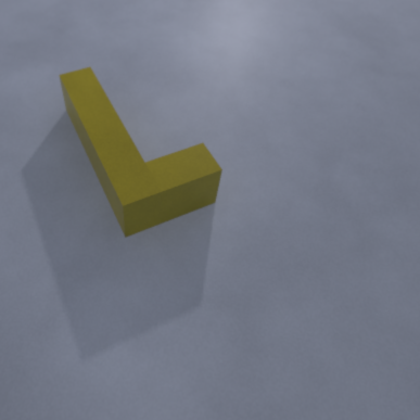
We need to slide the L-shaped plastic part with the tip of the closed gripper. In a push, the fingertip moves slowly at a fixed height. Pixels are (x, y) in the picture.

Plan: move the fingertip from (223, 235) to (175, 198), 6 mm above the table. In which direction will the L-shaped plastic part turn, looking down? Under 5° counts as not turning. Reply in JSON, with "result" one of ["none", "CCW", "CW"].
{"result": "none"}
